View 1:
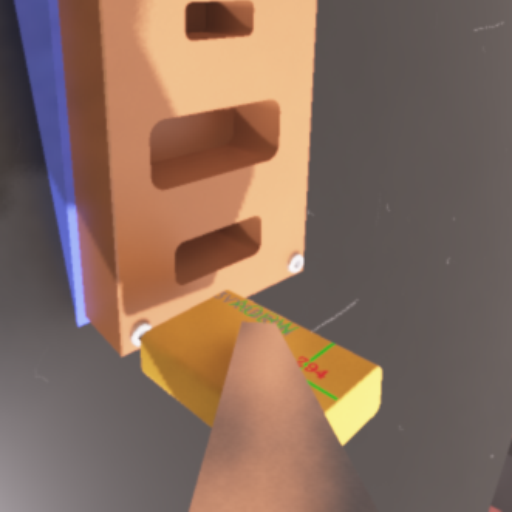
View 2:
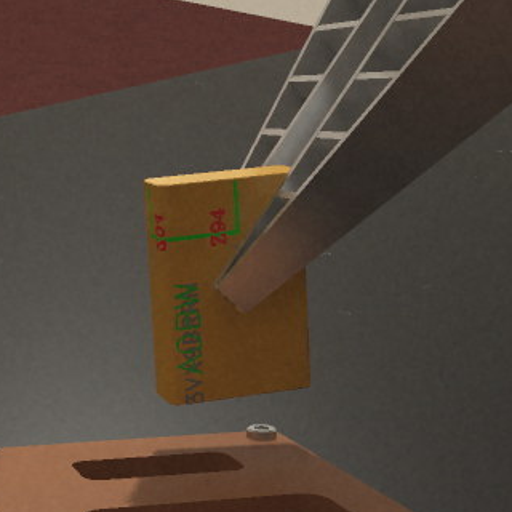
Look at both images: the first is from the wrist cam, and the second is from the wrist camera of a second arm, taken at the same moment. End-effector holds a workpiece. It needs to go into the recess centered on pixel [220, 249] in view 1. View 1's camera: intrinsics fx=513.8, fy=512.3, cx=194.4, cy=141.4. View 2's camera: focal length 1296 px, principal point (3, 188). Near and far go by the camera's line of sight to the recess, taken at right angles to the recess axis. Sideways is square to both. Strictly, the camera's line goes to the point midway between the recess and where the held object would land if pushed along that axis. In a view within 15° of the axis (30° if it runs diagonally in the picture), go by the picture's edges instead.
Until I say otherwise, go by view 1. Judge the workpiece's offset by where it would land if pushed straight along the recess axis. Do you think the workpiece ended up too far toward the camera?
Yes

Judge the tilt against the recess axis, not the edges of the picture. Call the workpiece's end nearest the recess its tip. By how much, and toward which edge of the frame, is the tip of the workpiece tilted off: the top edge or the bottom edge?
5.5° toward the bottom edge

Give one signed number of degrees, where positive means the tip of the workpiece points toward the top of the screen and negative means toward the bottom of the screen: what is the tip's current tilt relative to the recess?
-5.5

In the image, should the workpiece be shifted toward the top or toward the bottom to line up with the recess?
Toward the top

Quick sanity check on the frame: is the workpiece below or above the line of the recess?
Below
